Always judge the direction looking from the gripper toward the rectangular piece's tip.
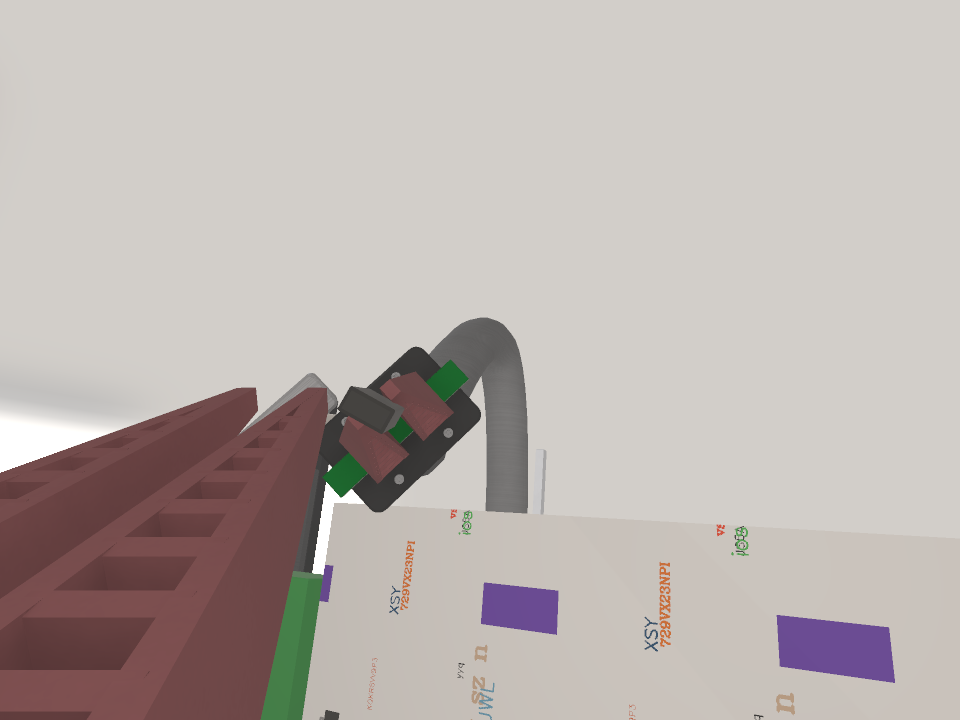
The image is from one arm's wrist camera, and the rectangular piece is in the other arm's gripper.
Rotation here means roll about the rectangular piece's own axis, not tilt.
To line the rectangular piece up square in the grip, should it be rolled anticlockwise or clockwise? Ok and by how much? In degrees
anticlockwise, 17.9°
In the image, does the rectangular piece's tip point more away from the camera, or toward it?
toward
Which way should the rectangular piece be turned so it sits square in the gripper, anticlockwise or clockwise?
anticlockwise
